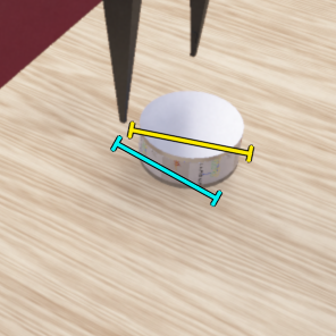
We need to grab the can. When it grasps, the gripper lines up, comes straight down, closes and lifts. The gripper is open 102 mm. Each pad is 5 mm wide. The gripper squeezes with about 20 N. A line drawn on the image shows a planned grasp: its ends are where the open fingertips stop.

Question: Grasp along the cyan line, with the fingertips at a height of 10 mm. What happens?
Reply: It slips out as the fingers close.
